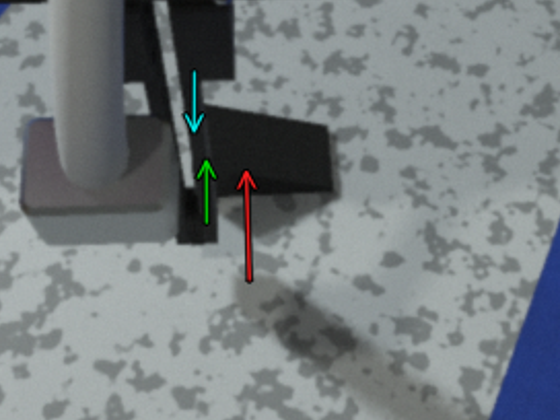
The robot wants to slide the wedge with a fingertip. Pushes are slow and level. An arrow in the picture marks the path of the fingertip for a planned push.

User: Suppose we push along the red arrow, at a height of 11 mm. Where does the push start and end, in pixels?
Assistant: From (249, 280) to (246, 171)

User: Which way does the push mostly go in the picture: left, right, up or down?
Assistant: up

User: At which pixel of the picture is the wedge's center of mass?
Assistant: (245, 152)

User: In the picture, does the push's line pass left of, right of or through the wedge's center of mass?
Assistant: Through it

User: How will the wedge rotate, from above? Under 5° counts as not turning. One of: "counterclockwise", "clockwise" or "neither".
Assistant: neither
